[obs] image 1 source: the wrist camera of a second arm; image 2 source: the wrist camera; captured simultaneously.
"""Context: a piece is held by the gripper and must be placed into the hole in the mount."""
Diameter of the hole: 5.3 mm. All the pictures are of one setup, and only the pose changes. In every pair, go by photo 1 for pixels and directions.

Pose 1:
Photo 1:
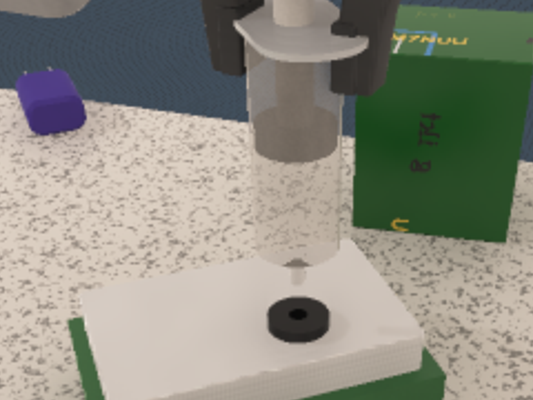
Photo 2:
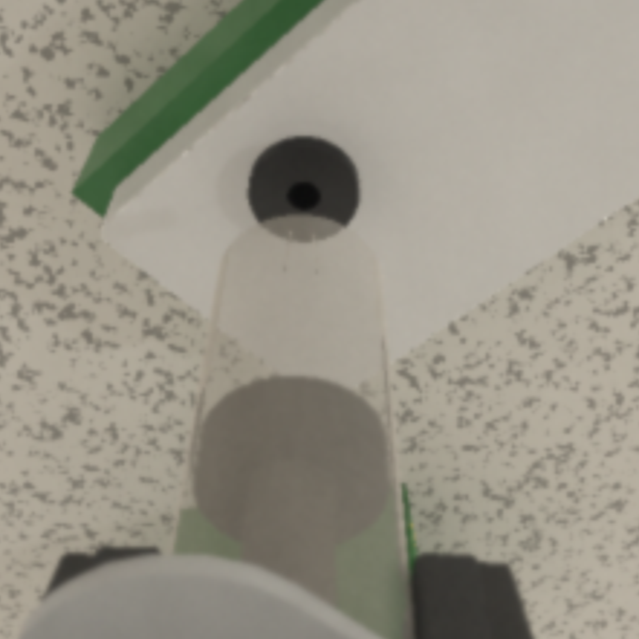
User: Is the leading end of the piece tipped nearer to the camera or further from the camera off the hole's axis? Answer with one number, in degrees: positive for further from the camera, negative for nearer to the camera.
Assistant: 0.0

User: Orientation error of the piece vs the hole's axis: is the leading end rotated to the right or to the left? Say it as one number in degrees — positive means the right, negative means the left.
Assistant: 0.0
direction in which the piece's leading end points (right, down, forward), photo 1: [0.02, 0.78, 0.62]
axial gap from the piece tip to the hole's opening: 10.7 mm

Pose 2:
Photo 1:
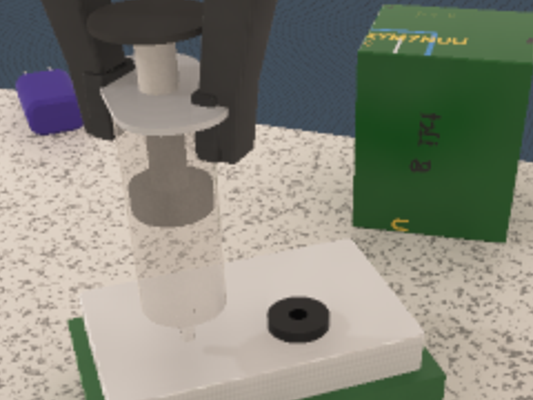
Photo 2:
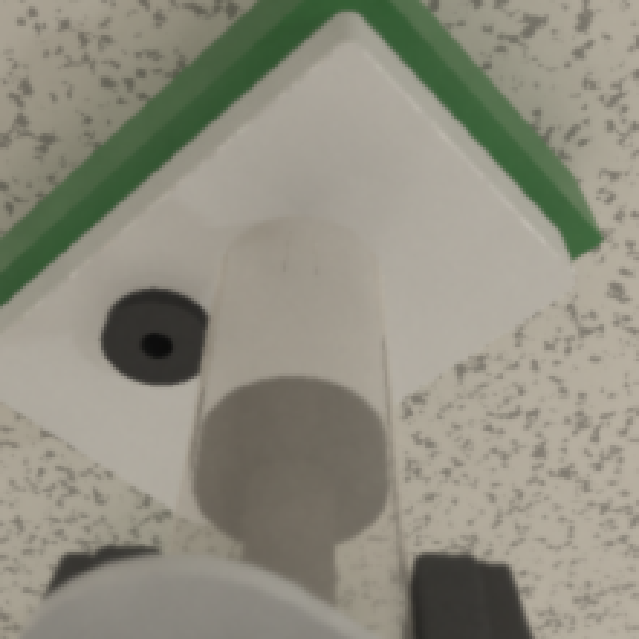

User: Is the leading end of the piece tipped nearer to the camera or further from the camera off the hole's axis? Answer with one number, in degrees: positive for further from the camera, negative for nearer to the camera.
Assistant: 0.0

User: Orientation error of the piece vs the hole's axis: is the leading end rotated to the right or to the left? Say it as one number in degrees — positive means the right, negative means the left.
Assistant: 0.0
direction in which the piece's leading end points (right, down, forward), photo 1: [0.02, 0.78, 0.62]
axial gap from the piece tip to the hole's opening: 0.2 mm
